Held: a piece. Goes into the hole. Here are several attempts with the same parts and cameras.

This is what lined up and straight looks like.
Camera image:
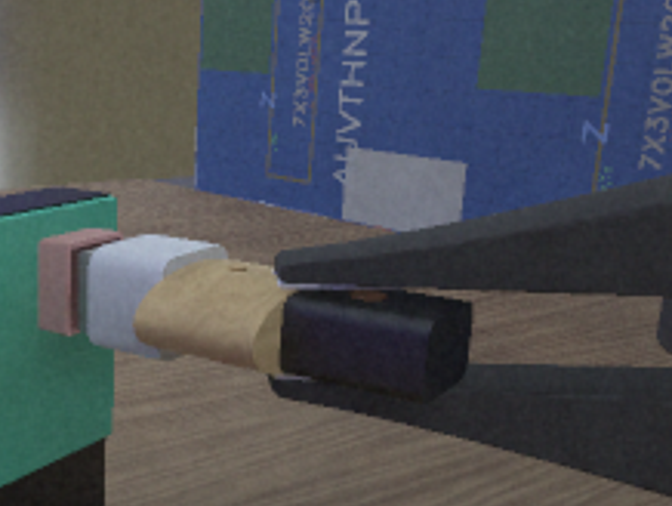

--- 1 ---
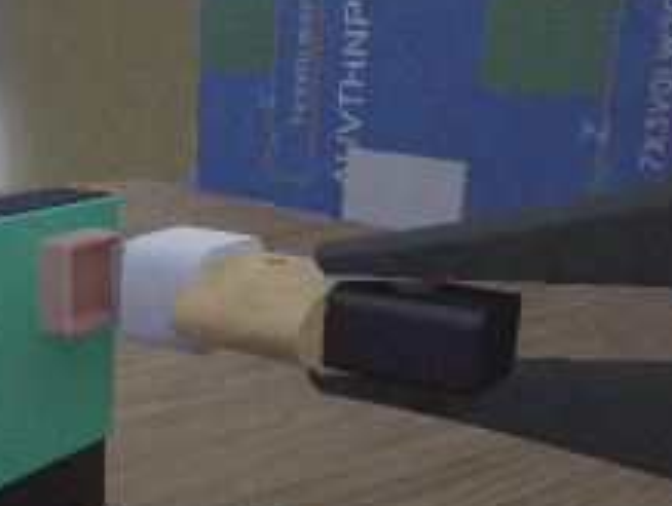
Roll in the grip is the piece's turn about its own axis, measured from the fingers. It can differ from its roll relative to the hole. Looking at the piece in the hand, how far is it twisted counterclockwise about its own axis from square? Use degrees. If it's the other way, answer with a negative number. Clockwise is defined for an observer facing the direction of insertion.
0

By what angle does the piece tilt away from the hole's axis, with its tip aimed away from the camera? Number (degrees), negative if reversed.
0

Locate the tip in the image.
(133, 277)

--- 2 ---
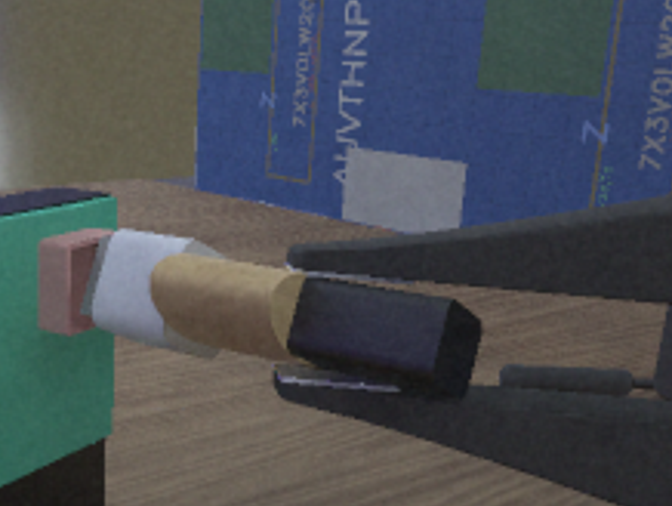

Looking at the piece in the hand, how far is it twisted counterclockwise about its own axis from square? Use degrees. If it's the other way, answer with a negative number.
-18

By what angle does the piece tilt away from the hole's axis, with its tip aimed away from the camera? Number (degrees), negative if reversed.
0

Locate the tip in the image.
(110, 283)

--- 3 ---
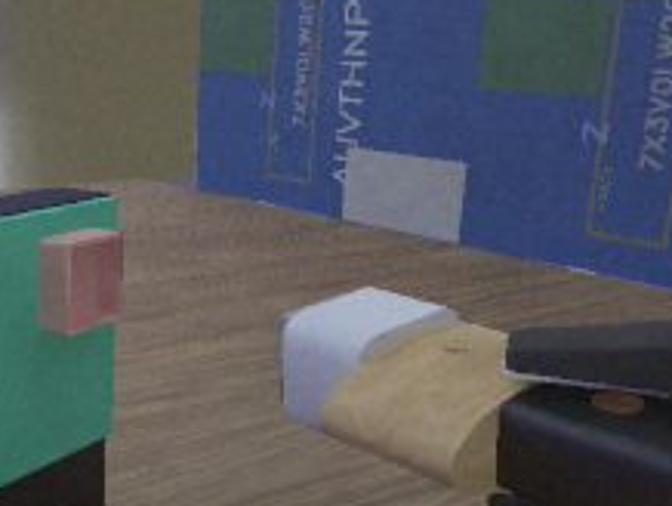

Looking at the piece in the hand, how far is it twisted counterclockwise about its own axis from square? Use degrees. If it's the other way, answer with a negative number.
8

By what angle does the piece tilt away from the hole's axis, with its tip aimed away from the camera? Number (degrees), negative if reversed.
18

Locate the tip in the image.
(311, 345)
